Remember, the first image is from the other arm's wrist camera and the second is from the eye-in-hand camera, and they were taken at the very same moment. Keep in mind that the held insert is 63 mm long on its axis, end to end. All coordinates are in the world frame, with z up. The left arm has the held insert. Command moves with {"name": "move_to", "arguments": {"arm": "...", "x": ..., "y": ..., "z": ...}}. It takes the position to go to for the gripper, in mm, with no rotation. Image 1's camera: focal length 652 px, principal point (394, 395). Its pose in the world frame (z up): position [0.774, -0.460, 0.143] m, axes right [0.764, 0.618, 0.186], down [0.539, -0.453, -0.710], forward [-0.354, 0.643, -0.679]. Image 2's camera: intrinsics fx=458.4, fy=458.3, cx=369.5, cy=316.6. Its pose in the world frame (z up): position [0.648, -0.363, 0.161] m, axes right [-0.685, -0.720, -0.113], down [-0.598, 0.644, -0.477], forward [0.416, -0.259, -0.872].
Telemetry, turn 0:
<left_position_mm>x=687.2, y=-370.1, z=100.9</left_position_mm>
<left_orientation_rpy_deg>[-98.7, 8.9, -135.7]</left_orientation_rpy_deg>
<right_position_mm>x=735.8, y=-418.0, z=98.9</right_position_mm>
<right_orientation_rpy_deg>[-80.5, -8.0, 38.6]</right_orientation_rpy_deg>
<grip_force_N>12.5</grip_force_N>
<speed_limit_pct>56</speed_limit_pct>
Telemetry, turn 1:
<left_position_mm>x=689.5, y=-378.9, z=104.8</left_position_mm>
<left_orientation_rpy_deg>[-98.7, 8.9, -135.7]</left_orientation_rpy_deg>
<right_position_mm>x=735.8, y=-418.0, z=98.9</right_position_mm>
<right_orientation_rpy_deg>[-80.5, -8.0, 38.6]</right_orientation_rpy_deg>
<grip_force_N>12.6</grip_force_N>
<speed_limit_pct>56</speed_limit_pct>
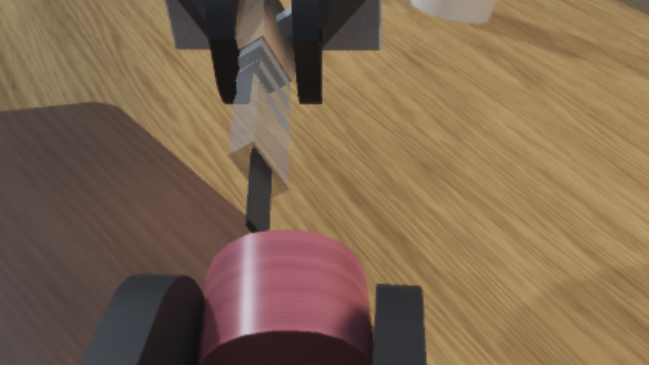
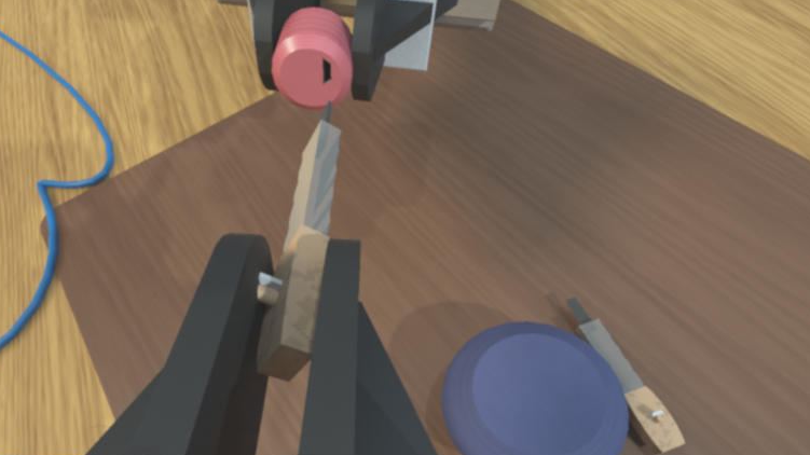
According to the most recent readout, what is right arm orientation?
[-80.5, -8.0, 38.6]
